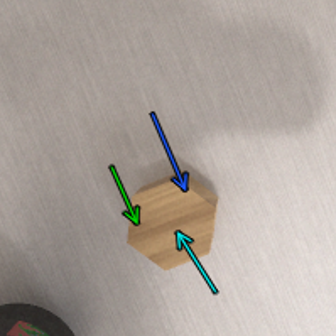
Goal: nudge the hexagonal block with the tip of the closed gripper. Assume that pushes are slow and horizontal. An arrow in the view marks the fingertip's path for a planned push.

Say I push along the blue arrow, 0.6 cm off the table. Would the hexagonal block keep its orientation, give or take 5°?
No
